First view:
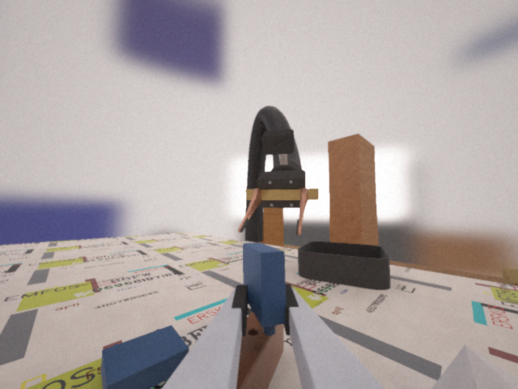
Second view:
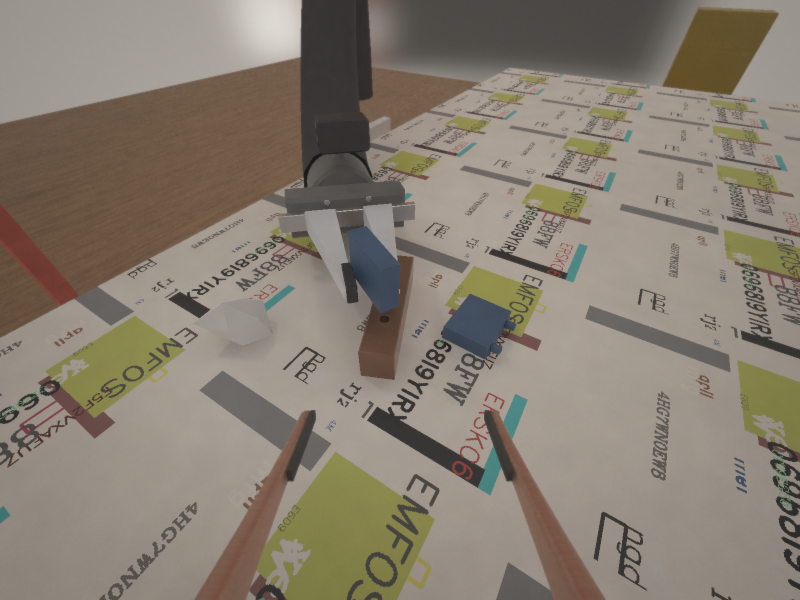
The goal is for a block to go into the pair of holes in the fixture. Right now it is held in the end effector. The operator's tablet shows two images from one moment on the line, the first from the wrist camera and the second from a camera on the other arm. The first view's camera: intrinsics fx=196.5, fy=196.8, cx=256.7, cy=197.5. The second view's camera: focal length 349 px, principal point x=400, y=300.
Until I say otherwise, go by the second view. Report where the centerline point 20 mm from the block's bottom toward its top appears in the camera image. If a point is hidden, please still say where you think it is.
x=373, y=274
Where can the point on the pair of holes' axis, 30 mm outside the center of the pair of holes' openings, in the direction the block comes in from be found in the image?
x=387, y=270
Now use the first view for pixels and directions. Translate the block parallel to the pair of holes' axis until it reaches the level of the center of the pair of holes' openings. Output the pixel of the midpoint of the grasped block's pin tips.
x=261, y=342
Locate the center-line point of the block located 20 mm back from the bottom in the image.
x=261, y=283
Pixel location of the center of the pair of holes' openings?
x=243, y=344
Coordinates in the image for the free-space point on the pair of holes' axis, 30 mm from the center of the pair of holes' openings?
x=244, y=288
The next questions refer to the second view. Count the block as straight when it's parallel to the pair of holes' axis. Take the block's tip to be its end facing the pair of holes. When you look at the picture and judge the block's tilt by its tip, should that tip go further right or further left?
The tip should go further right.
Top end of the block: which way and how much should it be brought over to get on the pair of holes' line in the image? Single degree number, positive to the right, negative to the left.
-2°
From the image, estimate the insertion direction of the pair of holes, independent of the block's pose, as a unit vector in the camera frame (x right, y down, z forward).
[-0.01, 0.72, 0.69]
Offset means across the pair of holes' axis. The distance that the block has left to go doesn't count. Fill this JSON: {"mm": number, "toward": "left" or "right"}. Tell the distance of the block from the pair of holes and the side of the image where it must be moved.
{"mm": 9.3, "toward": "right"}
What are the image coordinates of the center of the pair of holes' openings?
x=387, y=304
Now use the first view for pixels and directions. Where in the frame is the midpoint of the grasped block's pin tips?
x=261, y=320
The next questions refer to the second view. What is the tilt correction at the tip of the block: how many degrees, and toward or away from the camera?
2° toward the camera
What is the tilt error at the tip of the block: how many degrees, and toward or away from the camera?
2° away from the camera
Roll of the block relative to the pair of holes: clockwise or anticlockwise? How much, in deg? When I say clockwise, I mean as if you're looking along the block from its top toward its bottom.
39° anticlockwise
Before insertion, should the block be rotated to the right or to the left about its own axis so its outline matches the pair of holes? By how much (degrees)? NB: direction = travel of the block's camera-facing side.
39° left
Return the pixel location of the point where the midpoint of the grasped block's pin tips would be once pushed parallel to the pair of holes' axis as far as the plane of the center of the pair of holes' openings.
x=374, y=309
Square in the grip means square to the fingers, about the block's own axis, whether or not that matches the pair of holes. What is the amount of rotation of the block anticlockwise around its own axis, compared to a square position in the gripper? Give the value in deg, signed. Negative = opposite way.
16
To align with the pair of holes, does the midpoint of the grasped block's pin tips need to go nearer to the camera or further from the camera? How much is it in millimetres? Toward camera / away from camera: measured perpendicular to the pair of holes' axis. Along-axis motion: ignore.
4.0 mm further
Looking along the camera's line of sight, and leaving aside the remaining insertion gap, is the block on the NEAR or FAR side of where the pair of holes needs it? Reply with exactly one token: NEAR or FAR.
NEAR
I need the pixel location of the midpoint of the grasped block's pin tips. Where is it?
x=373, y=297
